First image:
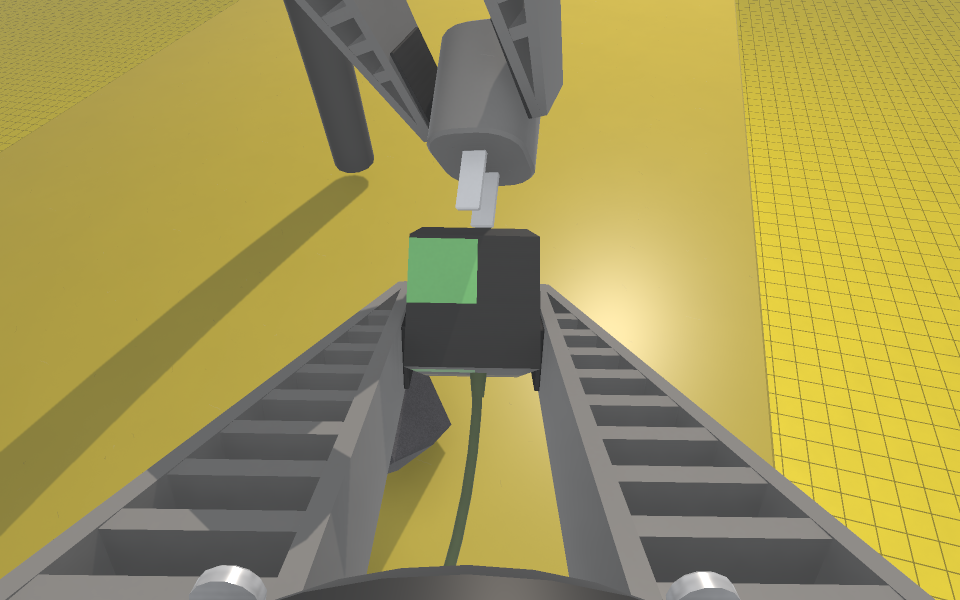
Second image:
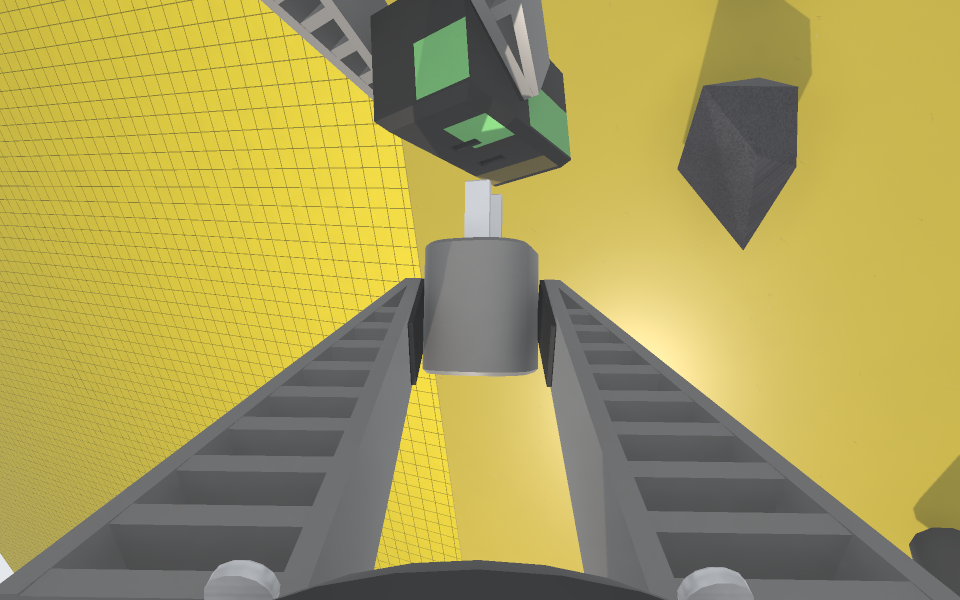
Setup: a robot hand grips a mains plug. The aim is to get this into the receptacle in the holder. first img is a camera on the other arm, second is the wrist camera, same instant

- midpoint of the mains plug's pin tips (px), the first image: [475, 219]
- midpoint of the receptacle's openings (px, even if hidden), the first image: [480, 257]
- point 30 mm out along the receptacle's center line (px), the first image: [482, 151]
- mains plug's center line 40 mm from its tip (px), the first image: [491, 83]
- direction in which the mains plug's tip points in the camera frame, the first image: [-0.11, 0.98, -0.19]
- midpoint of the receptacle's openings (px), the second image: [479, 153]
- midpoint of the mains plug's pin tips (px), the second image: [484, 187]
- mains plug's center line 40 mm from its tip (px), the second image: [482, 340]
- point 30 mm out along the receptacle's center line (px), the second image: [486, 262]
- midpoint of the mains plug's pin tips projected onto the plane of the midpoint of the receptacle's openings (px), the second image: [482, 150]
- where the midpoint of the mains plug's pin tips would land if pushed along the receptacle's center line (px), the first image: [474, 256]

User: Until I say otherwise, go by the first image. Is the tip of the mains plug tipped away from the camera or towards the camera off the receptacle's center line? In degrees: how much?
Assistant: 0°

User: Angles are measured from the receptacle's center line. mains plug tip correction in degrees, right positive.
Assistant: 5

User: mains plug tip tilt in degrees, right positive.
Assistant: -5

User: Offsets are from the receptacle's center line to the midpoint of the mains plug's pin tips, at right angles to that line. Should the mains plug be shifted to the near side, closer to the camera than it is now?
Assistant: No

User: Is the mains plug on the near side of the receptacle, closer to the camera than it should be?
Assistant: Yes

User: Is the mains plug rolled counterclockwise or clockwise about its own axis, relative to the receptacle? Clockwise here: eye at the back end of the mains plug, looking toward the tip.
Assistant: clockwise

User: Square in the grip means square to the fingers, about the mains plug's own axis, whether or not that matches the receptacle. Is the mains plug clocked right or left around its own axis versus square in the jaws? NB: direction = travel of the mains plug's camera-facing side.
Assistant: right
